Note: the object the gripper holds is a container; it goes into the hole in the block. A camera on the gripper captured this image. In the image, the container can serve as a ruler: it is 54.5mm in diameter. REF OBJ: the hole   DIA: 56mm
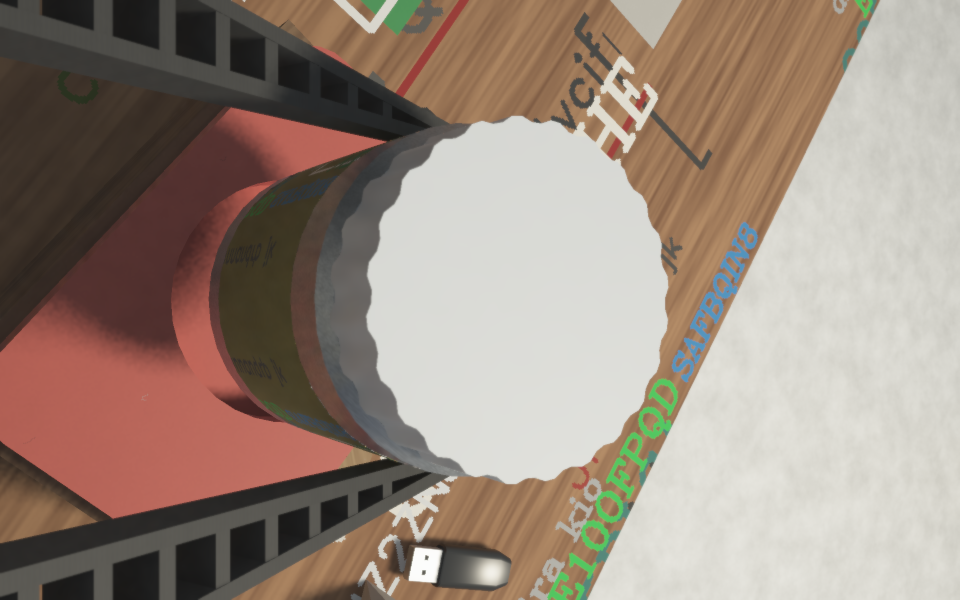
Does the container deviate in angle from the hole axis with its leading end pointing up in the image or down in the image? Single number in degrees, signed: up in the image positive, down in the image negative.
0
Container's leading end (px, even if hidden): [338, 300]
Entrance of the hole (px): [296, 301]
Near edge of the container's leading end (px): [216, 299]
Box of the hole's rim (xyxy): [171, 180, 404, 422]
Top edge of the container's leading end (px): [338, 178]
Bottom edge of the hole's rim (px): [295, 422]
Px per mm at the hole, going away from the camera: 4.2
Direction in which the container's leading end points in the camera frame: [-0.53, 0.00, 0.85]
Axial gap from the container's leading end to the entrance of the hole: 0.0247 m
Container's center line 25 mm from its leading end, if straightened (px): [392, 300]
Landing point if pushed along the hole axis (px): [296, 300]
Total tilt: 0°
